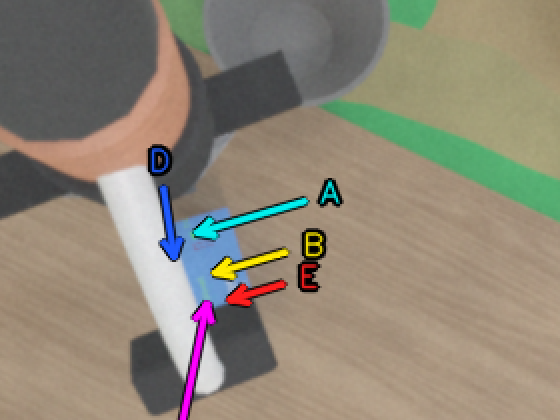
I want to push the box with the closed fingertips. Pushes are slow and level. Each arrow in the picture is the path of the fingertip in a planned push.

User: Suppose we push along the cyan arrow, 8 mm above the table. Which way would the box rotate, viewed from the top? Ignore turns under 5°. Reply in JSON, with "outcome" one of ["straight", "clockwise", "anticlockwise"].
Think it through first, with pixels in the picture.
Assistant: The push goes from (304, 201) to (197, 232).
In the picture, it goes mostly left.
The center of mass is at (213, 273).
The push's line passes above the center of mass.
Pushing left, above the center of mass, turns it counterclockwise.
Answer: {"outcome": "anticlockwise"}
